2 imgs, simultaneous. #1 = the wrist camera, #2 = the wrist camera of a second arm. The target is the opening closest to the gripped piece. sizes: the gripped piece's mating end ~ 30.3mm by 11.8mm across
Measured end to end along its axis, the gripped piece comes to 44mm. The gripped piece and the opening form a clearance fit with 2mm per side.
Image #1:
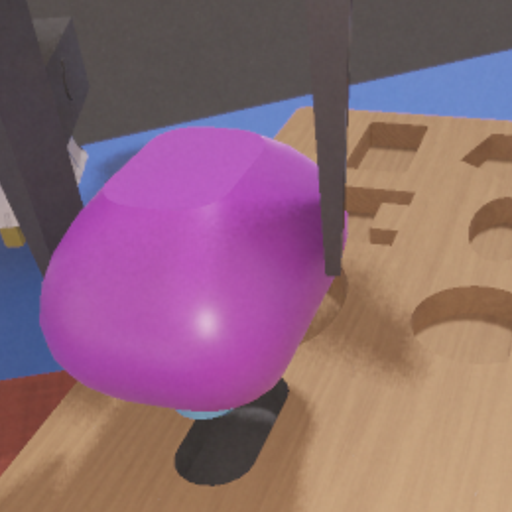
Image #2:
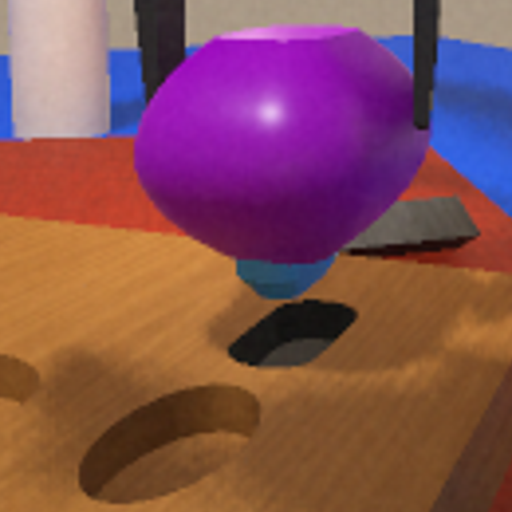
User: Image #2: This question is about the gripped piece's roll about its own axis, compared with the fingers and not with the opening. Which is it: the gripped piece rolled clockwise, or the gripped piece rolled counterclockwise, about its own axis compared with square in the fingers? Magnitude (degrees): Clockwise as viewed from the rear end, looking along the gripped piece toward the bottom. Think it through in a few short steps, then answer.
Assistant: Across its bottom, its midline runs from (273, 280) to (312, 285)
Square in the fingers, that would run from (272, 282) to (313, 284)
So it's rolled about 14° clockwise
So: 14° clockwise
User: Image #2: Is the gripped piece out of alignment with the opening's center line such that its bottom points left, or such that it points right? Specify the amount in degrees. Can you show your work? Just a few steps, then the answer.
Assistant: Bottom at (292, 283)
30 mm back along its center line: (290, 113)
If it were straight, that would be at (290, 113)
The difference has a component of 0.0 px left
At about 5.87 px/mm, that's 0.0 / 5.87 = 0.0 mm
Its rear end leans asin(0.0 / 30) = 0° that way
So: 0°
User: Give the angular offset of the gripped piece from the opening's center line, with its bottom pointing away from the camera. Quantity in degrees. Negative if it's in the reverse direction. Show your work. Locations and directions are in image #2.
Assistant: If it were straight, the gripped piece would be seen about 72° from end-on
It's seen about 72° from end-on
Its rear end leans 72 - 72 = 0°
So: 0
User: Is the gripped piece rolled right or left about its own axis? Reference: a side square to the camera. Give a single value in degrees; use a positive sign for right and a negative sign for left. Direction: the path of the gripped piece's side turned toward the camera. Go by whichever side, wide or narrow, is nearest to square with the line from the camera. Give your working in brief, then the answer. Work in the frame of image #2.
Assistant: Across its bottom, its midline runs from (273, 280) to (312, 285)
Square to the camera, that would run from (272, 283) to (313, 283)
So it's rolled about 23° left
So: -23
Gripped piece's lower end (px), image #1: (228, 384)
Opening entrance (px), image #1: (234, 423)
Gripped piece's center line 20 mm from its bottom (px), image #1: (212, 296)
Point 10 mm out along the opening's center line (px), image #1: (226, 384)
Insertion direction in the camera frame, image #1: [0.04, 0.73, 0.69]
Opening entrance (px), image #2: (295, 331)
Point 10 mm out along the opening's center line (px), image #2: (294, 276)
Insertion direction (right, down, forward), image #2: [0.02, 0.99, 0.13]
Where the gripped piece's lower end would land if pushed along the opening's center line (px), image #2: (293, 333)
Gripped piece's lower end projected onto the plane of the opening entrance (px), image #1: (235, 419)
